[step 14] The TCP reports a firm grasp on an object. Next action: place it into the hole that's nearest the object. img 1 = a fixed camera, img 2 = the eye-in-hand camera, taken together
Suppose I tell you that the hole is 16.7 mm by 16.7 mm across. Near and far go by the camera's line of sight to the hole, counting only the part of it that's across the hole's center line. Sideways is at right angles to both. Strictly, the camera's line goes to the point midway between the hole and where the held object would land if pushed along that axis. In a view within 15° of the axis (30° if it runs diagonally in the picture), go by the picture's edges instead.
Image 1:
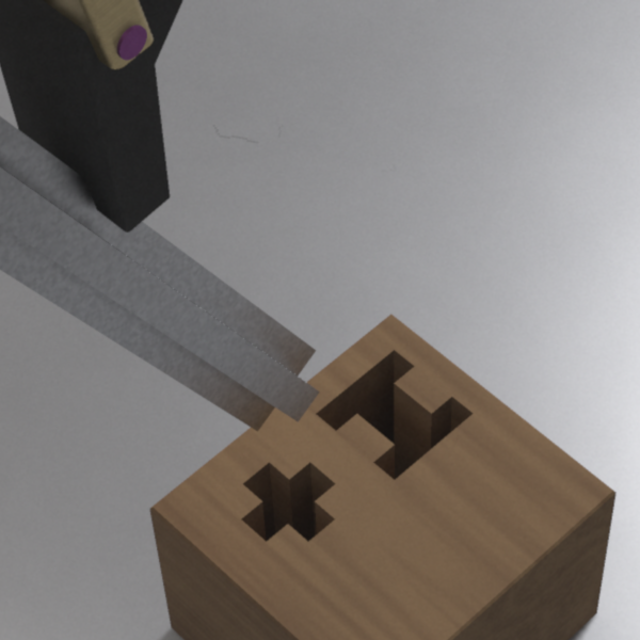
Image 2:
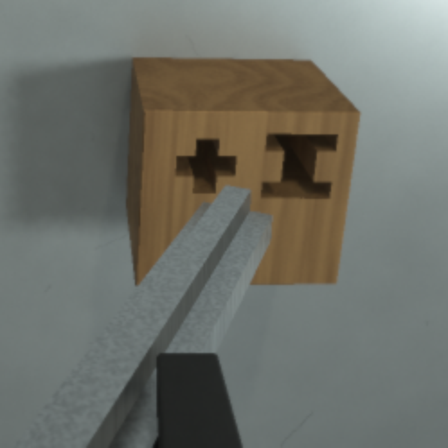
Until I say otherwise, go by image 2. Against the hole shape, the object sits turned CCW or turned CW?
CCW
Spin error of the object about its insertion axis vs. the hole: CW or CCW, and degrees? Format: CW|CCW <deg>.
CCW 2
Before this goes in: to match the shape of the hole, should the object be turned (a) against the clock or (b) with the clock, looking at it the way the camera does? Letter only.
b
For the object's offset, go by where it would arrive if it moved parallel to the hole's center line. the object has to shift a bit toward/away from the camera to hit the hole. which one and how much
away, 2 mm
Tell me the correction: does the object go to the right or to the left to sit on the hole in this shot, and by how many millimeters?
To the left, 2 millimeters
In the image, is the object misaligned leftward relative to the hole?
No
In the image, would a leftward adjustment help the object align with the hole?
Yes
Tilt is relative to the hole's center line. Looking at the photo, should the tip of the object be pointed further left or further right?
It should be pointed further left.
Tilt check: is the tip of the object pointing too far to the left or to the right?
right
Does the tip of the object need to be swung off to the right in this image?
No.
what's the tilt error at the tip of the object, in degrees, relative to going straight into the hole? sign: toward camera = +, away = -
-16°
